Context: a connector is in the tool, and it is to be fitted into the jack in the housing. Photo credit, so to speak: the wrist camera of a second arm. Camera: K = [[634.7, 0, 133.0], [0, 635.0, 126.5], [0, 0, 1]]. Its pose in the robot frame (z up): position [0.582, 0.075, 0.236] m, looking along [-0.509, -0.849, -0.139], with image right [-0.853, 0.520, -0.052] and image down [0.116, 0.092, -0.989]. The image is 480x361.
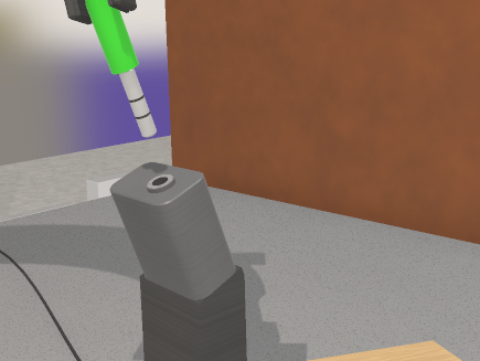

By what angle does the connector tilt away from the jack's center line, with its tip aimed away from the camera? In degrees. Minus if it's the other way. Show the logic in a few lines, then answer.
If it were straight, the connector would be seen about 69° from end-on
It's seen about 69° from end-on
Its rear end leans 69 - 69 = 0°
Final answer: 0
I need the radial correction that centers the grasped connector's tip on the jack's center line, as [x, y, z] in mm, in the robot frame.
[6.1, 6.5, -2.5]
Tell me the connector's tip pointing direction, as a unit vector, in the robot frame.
[-0.35, -0.03, -0.93]
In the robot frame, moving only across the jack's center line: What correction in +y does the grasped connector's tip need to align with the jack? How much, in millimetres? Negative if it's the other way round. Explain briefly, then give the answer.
Move right ≈ -2.8 mm, along [-0.83, 0.47, 0.30]
Move away from the camera ≈ -8.8 mm, along [-0.43, -0.88, 0.19]
y: -2.8 × 0.47 + -8.8 × -0.88 = 6.4 mm
Final answer: 6.4
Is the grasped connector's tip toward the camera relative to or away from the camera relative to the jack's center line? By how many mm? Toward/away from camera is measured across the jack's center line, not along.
away, 8.8 mm
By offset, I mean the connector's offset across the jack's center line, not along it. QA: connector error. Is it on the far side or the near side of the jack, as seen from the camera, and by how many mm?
Far side, 8.8 mm
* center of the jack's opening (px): (160, 181)
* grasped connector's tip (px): (150, 135)
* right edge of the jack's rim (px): (167, 178)
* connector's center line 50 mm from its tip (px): (107, 20)
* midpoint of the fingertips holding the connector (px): (103, 14)
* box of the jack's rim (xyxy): [152, 176, 168, 185]
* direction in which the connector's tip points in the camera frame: [0.34, 0.88, 0.34]
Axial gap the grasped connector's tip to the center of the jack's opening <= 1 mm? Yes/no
no
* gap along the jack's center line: 16.8 mm
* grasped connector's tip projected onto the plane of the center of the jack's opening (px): (163, 170)
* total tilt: 0°
